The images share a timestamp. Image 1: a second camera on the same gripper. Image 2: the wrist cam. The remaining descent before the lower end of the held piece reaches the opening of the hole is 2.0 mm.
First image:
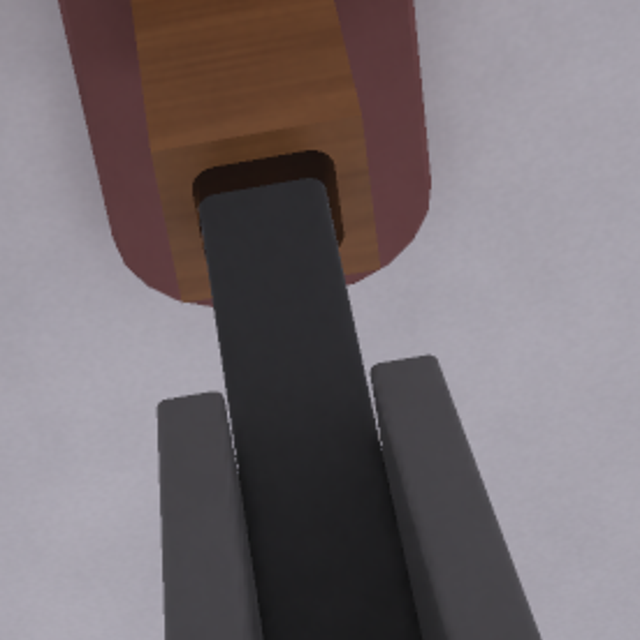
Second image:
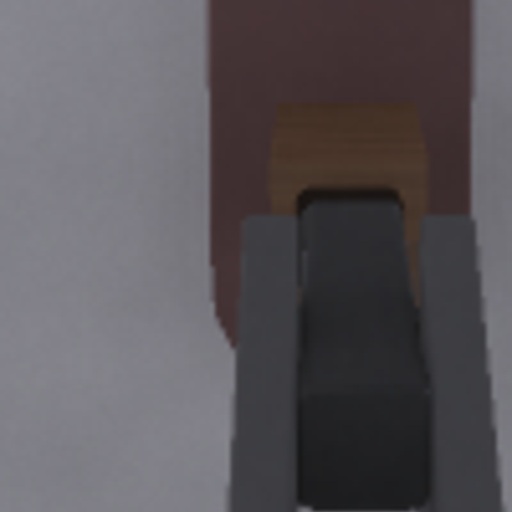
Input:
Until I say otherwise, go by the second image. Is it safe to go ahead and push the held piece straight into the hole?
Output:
Yes. It's lined up and straight, so guide it straight in.
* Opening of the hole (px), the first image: x=268, y=212
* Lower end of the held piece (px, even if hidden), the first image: x=267, y=229
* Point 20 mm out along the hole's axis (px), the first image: x=305, y=406
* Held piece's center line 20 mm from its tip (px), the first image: x=303, y=428
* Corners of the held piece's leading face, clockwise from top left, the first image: x=202, y=197, x=317, y=176, x=329, y=261, x=218, y=280
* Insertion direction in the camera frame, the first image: [-0.07, -0.68, 0.73]
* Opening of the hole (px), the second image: x=349, y=239
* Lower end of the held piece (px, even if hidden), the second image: x=353, y=246
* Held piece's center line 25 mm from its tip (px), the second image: x=357, y=328
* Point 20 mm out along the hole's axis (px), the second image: x=351, y=301
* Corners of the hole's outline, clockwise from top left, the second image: x=294, y=187, x=403, y=187, x=402, y=291, x=295, y=291
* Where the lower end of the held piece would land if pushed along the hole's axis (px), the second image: x=352, y=241
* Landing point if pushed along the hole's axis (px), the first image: x=263, y=211
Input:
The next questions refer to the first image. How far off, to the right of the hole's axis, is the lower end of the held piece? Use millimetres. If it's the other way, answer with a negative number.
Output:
-0.4
